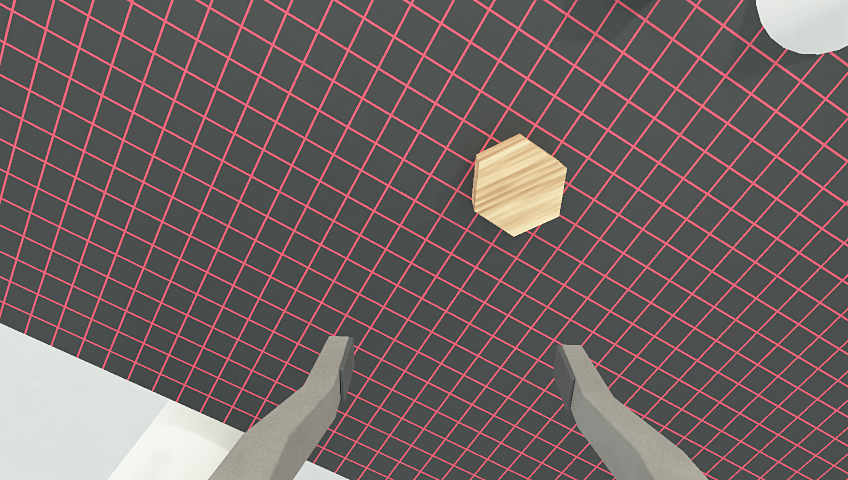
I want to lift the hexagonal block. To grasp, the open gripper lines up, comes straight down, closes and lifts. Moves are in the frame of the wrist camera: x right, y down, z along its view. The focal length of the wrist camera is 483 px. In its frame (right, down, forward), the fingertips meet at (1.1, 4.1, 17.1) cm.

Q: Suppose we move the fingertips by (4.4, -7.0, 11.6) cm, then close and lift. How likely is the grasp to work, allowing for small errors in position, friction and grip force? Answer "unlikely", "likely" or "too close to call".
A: likely
